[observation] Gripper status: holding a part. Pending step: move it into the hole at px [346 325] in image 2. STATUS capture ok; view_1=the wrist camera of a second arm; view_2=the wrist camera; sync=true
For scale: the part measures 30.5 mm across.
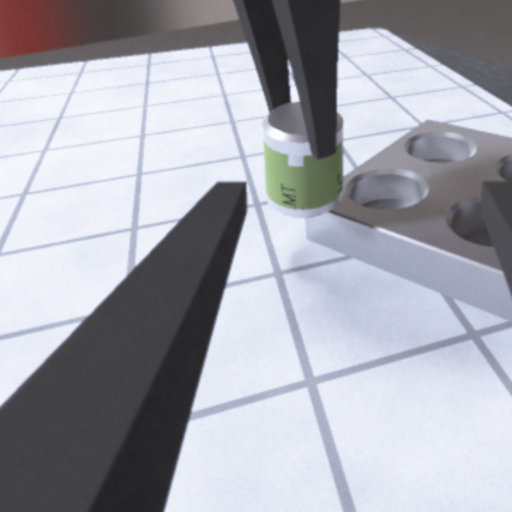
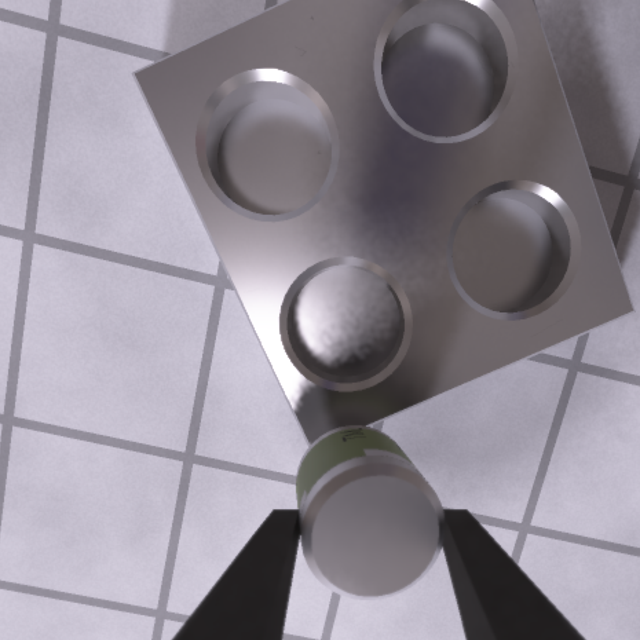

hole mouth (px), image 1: (387,187)
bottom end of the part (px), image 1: (304,197)
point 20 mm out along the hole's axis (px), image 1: (385,145)
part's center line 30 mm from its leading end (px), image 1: (303,131)
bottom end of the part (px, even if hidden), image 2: (352,478)
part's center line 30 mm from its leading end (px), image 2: (371,525)
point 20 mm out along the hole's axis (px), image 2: (345,330)
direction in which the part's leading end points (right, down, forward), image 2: [-0.16, -0.19, 0.97]
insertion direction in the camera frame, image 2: [-0.04, -0.19, 0.98]
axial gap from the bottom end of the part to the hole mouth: 9.3 mm
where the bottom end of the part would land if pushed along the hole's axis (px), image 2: (352,467)
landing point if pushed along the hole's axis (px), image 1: (306,217)
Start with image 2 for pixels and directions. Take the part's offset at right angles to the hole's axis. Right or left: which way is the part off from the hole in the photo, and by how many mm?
Right, 1.5 mm
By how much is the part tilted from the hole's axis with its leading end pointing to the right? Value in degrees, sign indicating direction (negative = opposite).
-7
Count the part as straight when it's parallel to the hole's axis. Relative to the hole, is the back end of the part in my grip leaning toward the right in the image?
Yes
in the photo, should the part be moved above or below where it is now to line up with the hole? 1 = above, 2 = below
1
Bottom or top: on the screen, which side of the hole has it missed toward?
bottom
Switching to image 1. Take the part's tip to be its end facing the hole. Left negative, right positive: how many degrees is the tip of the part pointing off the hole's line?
-3°
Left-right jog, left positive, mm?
-34.8 mm
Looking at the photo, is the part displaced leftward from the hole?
Yes
